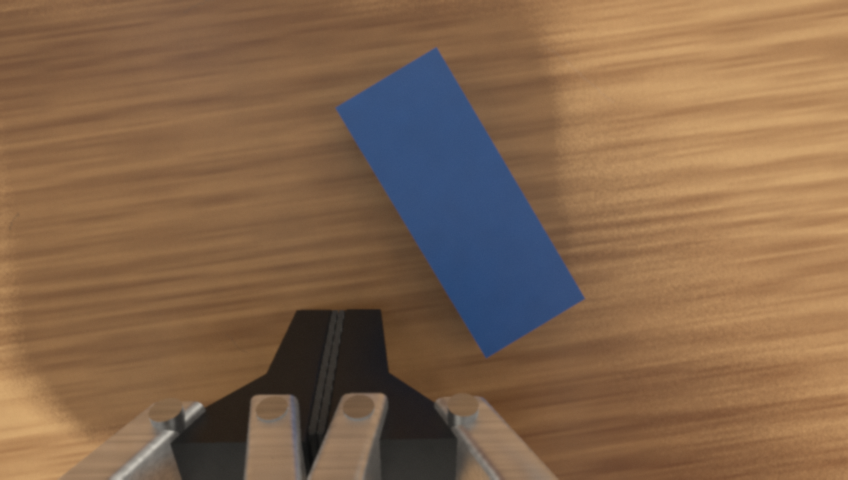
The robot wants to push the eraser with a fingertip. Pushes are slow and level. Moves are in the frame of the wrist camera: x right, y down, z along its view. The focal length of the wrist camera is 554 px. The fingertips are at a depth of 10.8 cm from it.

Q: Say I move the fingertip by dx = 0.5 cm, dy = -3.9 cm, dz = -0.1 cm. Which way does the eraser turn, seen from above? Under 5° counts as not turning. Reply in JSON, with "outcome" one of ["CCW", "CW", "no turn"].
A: {"outcome": "CW"}
